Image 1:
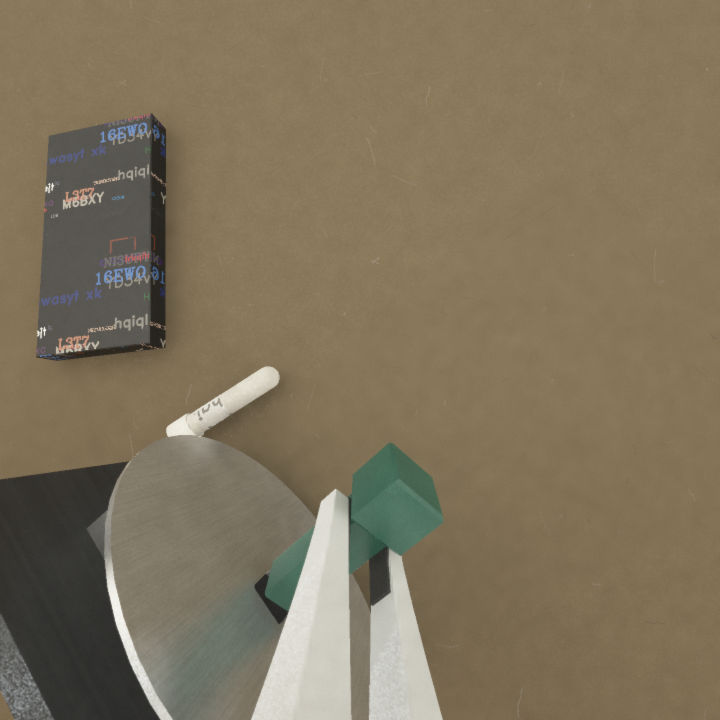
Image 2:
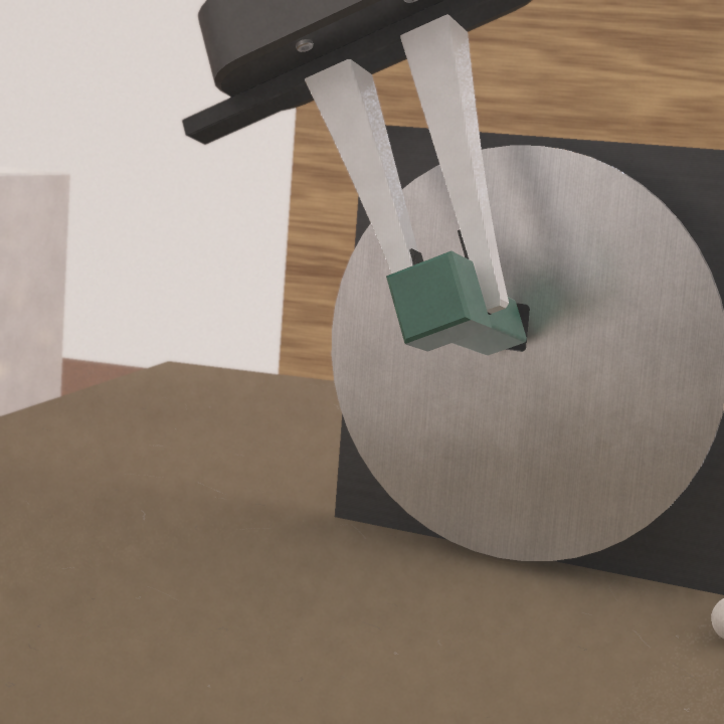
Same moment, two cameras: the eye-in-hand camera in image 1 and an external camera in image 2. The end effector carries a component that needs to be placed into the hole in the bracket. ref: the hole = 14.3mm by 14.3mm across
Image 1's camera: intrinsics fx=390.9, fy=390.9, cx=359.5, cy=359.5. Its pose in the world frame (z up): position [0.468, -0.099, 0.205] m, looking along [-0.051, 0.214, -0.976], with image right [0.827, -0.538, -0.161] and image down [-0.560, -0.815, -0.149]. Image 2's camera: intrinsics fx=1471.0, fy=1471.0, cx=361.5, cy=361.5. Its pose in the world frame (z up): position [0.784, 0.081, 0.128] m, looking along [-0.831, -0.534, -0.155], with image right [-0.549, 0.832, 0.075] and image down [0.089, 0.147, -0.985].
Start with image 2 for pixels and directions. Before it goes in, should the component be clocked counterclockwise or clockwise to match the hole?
clockwise
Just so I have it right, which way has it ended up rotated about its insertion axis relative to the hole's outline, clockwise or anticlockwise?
Anticlockwise
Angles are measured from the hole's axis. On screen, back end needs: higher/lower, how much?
Lower, 12°
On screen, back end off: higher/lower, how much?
Higher, 12°
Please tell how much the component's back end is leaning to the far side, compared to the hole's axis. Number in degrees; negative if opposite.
-4
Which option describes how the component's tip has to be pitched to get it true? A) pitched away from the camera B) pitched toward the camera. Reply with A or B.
B
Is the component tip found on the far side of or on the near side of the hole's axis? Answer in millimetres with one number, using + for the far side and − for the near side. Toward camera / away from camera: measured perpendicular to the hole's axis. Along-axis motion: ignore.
0.2
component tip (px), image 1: (285,587)
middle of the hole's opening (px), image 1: (275,595)
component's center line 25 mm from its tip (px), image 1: (337,544)
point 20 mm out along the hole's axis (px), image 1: (320,555)
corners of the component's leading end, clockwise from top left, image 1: (273,559), (303,580), (298,618), (264,595)
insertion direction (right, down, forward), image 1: [-0.75, 0.66, 0.02]
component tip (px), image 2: (499,327)
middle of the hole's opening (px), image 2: (505,325)
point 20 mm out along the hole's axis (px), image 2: (481,331)
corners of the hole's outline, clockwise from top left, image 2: (485,299), (530,304), (525,352), (480,346)
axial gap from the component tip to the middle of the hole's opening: 4.3 mm
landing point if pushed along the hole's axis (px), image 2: (504,326)
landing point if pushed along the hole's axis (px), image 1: (275,596)
